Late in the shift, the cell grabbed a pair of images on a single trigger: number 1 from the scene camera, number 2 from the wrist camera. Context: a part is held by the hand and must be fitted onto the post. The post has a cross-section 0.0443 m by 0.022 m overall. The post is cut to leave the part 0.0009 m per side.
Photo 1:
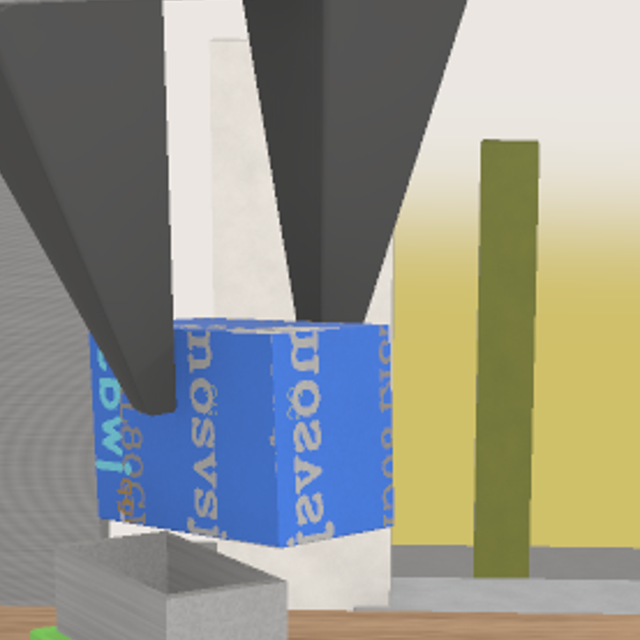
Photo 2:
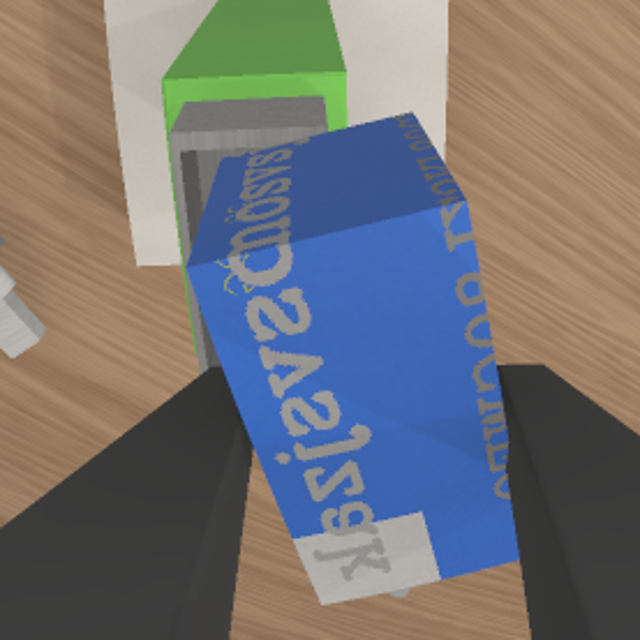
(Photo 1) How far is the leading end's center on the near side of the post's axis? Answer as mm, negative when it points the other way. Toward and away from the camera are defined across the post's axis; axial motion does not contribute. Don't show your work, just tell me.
-5.5
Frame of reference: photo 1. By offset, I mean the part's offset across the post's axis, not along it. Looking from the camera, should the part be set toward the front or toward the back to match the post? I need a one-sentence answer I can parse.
It should be set toward the front.
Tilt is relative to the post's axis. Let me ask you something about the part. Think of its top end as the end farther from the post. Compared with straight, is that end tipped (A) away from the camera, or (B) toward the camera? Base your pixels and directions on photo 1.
A
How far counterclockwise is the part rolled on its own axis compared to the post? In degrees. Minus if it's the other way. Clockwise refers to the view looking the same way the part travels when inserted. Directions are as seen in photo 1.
12
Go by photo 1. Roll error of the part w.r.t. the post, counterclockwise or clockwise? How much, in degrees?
counterclockwise, 12 degrees
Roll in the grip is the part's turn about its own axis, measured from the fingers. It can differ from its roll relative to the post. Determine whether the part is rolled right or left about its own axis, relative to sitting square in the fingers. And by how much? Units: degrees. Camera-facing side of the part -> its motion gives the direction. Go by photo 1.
right, 12 degrees
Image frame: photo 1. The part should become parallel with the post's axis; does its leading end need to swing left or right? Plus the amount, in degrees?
left, 2 degrees
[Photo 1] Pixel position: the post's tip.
[166, 562]
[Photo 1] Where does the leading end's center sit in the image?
[243, 522]
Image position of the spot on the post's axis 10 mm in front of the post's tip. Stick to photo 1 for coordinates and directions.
[165, 504]
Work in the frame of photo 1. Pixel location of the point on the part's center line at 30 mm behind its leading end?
[236, 349]
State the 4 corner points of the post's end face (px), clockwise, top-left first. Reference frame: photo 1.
[53, 544], [166, 530], [287, 581], [166, 599]
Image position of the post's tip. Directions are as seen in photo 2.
[258, 272]
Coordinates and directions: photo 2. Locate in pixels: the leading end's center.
[357, 293]
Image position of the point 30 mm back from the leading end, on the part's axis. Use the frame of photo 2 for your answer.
[378, 418]
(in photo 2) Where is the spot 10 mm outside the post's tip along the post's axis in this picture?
[255, 307]
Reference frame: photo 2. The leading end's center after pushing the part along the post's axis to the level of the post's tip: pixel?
[354, 274]
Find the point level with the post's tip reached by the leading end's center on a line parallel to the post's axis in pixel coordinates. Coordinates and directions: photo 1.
[243, 553]
